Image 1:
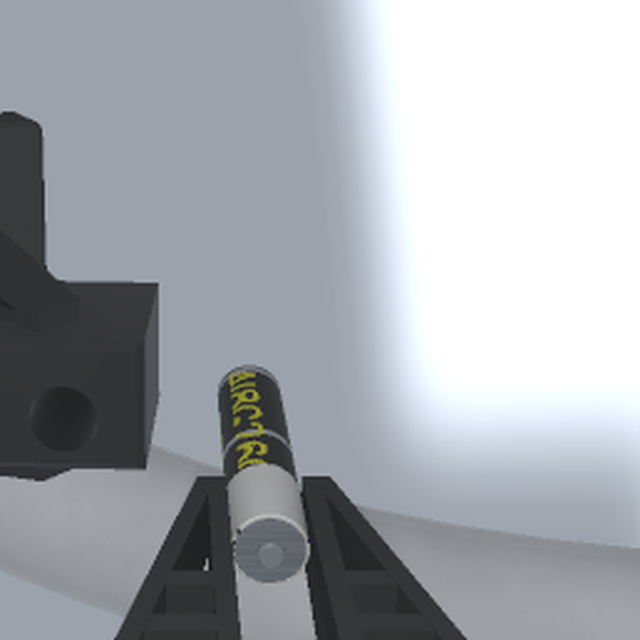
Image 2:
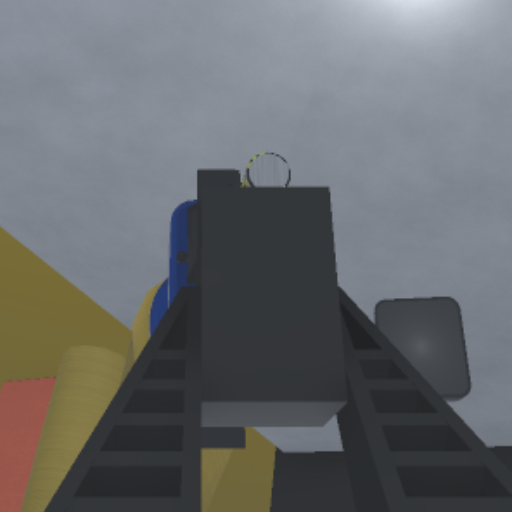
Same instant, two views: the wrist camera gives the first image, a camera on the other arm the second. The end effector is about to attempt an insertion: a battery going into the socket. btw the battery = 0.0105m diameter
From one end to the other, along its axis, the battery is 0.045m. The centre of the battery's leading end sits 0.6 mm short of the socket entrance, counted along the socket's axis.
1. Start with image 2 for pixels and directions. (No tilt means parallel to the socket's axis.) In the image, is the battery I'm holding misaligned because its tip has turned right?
Yes

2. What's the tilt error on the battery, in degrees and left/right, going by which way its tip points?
4.0° right

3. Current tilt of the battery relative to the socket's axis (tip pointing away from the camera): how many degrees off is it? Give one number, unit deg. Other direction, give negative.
-2.8

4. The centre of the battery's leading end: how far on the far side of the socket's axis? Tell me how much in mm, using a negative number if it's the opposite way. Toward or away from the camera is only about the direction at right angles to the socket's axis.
+32

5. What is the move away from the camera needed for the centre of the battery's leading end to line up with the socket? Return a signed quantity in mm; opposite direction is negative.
-32
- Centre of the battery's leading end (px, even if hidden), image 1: (248, 393)
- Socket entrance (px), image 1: (63, 419)
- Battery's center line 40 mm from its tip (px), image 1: (267, 533)
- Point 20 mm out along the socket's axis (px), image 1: (42, 476)
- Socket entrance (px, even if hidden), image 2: (247, 307)
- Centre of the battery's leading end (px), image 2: (268, 172)
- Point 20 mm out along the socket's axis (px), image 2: (242, 330)
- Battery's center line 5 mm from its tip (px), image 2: (266, 179)
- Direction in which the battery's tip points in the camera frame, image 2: [0.06, -0.44, -0.90]
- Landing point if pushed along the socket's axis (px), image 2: (269, 171)
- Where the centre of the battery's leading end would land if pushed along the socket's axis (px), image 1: (248, 391)
